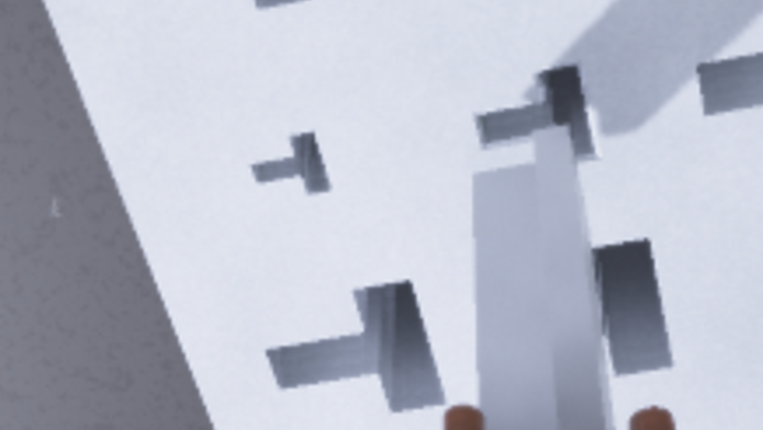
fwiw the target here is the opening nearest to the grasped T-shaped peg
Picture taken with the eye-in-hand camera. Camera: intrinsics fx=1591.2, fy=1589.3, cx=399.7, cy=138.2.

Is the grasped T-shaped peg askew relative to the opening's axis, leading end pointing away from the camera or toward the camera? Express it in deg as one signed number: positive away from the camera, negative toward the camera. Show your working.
If it were straight, the grasped T-shaped peg would be seen about 34° from end-on
It's seen about 34° from end-on
Its back end leans 34 - 34 = 0°
Answer: 0

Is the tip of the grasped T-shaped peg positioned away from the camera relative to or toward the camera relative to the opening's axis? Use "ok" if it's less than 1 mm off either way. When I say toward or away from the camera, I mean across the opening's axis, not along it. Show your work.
Leading end at (526, 177), opening at (534, 121)
Gap along the axis ≈ 5.8 mm
Pushed straight in, it lands at (524, 150)
Its miss has a component of 27.3 px away from the camera
Scale that way ≈ 7.16 px/mm
Offset = 27.3 / 7.16 = 3.8 mm
Answer: Away

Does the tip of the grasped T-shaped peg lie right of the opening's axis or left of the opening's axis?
Left

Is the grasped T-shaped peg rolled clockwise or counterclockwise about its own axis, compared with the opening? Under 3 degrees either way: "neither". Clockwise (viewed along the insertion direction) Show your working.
Across its leading end, its midline runs from (475, 186) to (577, 167)
Matched to the opening, that would run from (475, 186) to (577, 167)
So it's rolled about 0°
Answer: neither

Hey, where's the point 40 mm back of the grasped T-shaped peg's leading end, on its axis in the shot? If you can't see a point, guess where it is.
(544, 411)

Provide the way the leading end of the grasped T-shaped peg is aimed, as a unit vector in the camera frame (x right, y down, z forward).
[0.02, -0.53, 0.85]

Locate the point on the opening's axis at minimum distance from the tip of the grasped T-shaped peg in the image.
(536, 148)

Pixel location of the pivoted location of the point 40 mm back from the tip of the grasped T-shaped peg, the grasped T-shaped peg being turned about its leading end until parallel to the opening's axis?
(543, 411)
